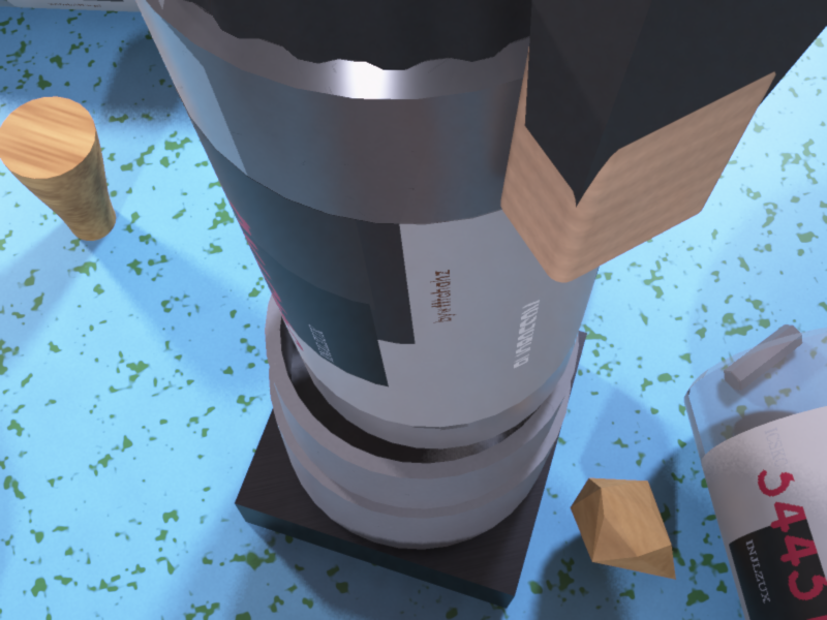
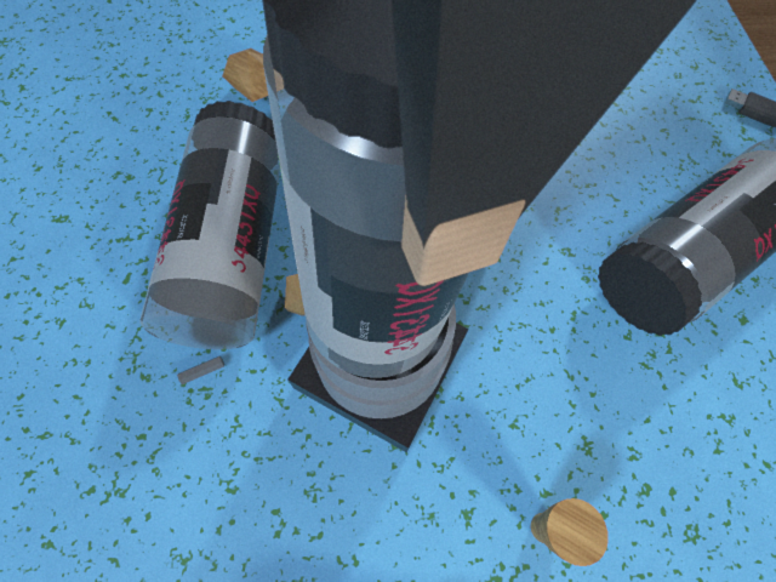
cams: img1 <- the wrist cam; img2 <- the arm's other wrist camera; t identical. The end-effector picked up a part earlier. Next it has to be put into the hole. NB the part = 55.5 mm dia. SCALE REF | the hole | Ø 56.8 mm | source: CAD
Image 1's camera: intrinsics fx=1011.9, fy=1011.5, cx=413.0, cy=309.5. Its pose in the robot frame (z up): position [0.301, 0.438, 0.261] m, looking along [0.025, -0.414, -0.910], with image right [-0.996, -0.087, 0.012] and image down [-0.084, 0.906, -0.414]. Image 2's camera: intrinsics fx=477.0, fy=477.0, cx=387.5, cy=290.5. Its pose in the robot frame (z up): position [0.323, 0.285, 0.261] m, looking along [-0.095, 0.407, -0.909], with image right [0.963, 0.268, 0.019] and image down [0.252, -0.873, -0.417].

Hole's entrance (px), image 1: (422, 325)
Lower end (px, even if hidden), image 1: (436, 314)
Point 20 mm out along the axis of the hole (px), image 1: (424, 281)
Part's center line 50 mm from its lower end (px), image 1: (428, 197)
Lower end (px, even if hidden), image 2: (374, 313)
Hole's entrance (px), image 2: (381, 313)
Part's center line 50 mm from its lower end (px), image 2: (383, 249)
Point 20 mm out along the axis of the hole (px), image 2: (381, 294)
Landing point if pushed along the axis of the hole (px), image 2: (374, 315)
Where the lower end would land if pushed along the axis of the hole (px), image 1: (435, 318)
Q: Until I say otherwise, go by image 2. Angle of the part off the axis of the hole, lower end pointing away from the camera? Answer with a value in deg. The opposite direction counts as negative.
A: -3
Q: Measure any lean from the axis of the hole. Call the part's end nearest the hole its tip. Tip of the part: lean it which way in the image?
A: Right
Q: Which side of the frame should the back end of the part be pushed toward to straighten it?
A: Left
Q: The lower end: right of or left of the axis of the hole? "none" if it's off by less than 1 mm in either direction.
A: Left
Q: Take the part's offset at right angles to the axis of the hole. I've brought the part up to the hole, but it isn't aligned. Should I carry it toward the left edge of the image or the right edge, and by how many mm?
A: The right edge, 3.0 mm
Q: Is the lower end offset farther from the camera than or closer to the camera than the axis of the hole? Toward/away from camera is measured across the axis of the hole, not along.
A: Closer
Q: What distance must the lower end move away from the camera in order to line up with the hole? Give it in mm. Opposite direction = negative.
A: 0.9
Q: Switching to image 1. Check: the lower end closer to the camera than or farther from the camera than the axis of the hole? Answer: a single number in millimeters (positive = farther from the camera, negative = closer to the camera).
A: 1.7
